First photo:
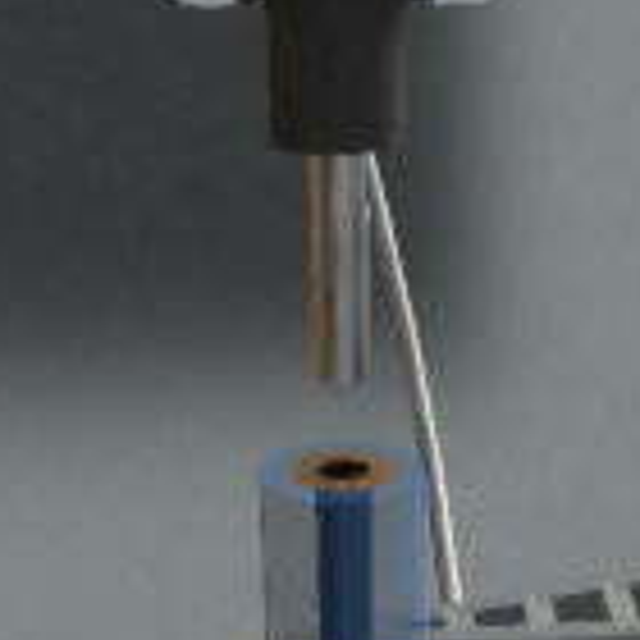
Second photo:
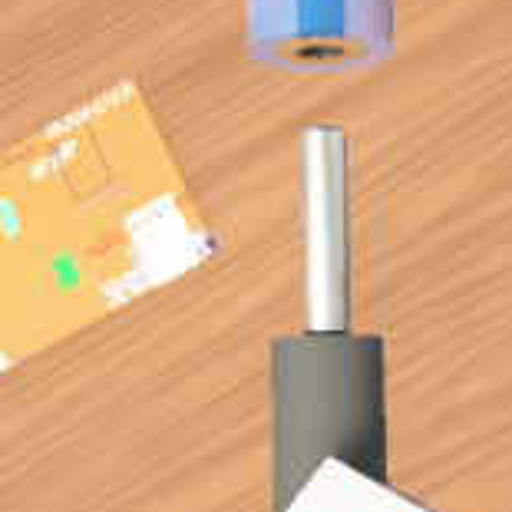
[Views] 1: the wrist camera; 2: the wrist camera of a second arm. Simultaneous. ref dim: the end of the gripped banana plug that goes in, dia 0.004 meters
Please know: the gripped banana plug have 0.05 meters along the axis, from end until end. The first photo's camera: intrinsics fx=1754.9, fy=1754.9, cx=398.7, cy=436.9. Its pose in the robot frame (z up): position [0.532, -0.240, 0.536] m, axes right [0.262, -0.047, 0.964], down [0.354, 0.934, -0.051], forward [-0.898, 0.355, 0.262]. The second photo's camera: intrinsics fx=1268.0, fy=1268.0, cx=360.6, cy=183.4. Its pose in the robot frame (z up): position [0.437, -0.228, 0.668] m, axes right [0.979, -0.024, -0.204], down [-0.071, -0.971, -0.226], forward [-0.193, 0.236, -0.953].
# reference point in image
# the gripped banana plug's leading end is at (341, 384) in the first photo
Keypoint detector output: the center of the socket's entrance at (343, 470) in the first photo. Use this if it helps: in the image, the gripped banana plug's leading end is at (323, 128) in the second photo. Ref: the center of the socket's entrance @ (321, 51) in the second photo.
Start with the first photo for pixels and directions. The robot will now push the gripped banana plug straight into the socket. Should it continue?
Yes. It's lined up and straight, so push it straight in.
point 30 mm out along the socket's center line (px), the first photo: (336, 67)
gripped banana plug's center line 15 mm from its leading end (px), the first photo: (338, 183)
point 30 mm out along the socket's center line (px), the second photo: (328, 401)
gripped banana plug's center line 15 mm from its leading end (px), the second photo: (326, 302)
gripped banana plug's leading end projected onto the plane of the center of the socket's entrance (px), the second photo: (321, 51)
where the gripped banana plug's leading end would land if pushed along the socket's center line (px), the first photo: (343, 470)
